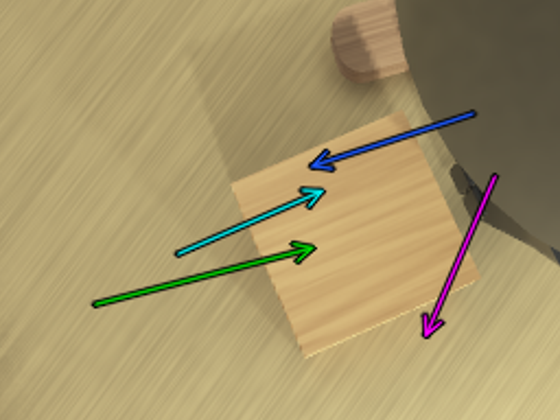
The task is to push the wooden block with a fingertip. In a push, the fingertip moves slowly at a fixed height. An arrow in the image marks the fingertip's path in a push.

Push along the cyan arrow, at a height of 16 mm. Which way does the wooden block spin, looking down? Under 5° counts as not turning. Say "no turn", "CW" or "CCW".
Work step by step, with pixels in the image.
The push goes from (177, 253) to (321, 191).
In the image, it goes mostly right.
The center of mass is at (350, 241).
The push's line passes above the center of mass.
Pushing right, above the center of mass, turns it clockwise.
Answer: CW
